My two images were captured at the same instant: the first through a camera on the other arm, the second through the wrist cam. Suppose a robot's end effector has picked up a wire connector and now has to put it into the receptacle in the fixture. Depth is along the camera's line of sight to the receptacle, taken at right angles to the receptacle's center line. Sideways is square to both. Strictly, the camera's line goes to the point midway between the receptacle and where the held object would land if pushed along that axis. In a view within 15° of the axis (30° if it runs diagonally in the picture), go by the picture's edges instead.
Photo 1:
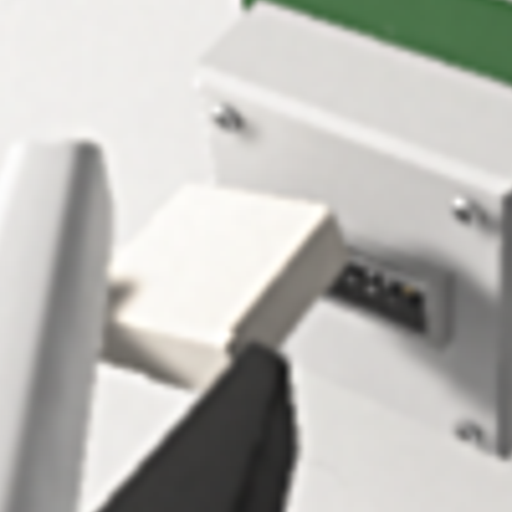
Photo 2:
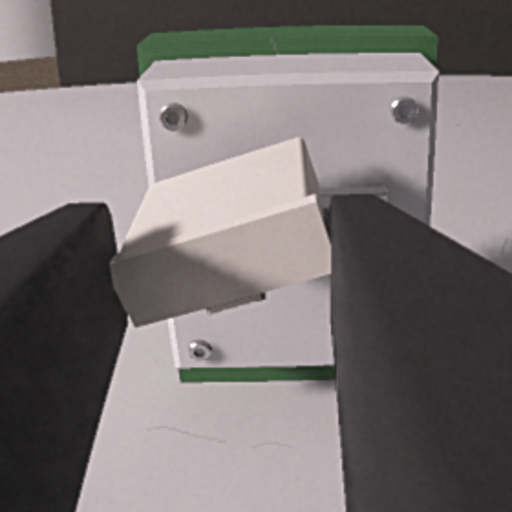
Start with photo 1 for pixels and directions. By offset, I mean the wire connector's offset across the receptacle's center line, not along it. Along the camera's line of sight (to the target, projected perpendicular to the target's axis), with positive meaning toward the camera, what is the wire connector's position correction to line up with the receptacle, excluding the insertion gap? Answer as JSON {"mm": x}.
{"mm": -4}
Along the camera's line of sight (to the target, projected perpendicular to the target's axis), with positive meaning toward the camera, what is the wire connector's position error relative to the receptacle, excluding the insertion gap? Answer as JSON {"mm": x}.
{"mm": 4}
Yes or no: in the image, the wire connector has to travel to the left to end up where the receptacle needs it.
No
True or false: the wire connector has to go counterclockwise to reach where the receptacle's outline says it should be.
False.
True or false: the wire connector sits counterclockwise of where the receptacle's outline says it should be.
True.
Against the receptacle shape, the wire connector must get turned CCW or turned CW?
CW
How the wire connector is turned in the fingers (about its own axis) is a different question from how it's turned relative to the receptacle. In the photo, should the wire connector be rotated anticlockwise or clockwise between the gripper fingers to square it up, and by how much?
It should be rotated 16.3° clockwise between the fingers.
